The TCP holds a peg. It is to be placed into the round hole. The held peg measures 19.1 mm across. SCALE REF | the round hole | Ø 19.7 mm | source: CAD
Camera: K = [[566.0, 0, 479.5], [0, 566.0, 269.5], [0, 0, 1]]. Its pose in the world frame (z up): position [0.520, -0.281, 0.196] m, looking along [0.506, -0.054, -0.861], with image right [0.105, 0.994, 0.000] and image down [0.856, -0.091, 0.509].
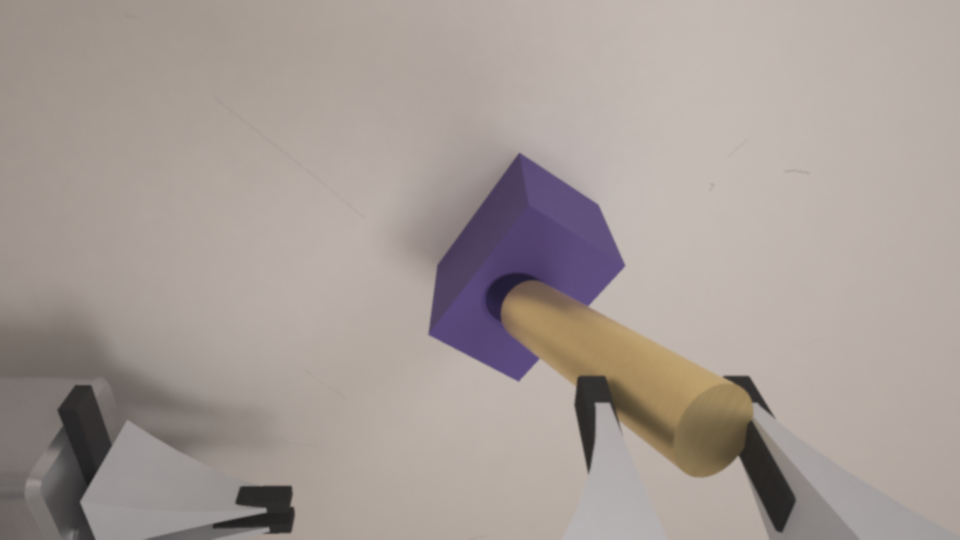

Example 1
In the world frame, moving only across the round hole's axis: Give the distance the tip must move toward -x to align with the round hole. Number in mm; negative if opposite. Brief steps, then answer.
Move to the right ≈ -3.8 mm, along [-0.03, 1.00, 0.00]
Move away from the viewer ≈ 0.9 mm, along [1.00, 0.03, 0.00]
x: -3.8 × -0.03 + 0.9 × 1.0 = 1.0 mm
Answer: -1.0

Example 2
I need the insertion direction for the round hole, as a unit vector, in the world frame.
[0.00, 0.00, -1.00]

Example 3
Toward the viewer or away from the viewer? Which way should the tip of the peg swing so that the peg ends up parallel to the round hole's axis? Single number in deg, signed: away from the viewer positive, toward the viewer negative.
-13

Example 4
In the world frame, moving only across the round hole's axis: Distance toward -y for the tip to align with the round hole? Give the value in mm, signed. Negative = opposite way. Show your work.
Move to the right ≈ -3.8 mm, along [-0.03, 1.00, 0.00]
Move away from the viewer ≈ 0.9 mm, along [1.00, 0.03, 0.00]
y: -3.8 × 1.0 + 0.9 × 0.03 = -3.8 mm
Answer: 3.8

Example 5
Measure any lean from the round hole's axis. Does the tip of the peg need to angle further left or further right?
Further right

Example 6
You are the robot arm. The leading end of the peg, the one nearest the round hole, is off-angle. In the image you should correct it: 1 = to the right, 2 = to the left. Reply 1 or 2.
1

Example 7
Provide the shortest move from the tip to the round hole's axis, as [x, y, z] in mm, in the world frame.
[1.0, -3.8, 0.0]

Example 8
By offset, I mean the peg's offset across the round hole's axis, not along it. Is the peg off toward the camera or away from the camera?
toward the camera

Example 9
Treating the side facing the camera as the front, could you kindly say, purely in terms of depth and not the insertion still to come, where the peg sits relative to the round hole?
In front of it

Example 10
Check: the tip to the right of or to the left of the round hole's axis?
right

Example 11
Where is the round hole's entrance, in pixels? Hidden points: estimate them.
(516, 302)

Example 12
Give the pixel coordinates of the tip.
(529, 310)

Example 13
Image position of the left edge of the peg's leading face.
(501, 318)

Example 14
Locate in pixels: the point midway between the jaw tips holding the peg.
(660, 390)

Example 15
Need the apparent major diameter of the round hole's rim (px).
62 px

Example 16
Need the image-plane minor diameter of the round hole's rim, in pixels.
51 px

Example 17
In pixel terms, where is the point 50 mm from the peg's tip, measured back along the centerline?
(628, 374)

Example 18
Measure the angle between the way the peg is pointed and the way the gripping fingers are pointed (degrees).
27 deg

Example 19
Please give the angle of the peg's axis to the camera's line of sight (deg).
32 deg

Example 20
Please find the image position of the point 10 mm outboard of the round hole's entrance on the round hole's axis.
(517, 320)

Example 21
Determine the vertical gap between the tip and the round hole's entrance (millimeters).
6.7 mm

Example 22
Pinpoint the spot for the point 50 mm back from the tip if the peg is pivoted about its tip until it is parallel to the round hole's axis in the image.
(545, 433)

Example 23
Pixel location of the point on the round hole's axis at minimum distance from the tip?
(517, 314)

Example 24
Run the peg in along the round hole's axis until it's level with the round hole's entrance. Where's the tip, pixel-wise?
(527, 298)
